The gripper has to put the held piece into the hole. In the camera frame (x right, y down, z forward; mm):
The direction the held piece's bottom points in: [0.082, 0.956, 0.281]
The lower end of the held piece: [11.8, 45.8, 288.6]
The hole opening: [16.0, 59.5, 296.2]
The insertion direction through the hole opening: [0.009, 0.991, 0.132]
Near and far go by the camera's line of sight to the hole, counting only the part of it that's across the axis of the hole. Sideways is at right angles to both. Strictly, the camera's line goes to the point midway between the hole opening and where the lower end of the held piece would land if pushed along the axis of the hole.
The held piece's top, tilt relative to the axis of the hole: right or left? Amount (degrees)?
4° left
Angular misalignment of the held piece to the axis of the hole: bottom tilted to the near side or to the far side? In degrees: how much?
9° to the far side
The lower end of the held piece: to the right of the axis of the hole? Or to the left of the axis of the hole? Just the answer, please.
left
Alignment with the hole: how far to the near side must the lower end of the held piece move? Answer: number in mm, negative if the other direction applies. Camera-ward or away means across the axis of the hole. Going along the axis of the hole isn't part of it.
-6
